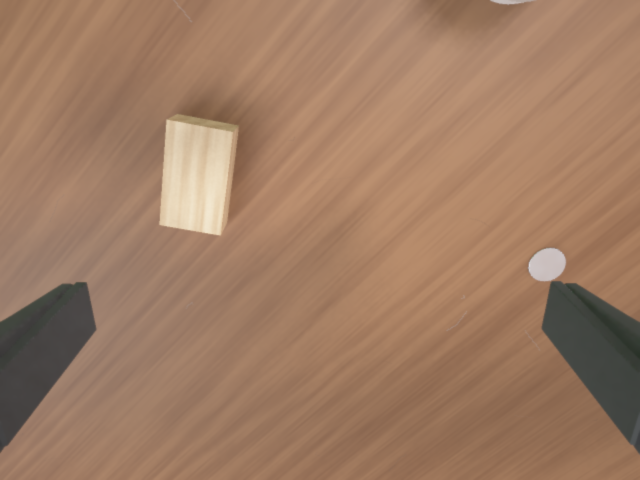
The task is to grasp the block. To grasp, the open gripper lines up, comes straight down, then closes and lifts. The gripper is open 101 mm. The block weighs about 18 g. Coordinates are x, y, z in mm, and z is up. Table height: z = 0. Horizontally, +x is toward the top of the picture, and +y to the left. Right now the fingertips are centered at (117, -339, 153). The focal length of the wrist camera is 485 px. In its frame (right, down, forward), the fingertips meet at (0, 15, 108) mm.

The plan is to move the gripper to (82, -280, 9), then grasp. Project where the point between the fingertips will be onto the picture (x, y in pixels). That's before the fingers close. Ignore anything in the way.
(207, 223)

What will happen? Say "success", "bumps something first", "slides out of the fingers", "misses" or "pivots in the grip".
success

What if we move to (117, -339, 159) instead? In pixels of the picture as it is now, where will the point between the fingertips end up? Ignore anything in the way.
(319, 317)

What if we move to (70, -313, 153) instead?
(219, 462)

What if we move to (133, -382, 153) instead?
(520, 237)
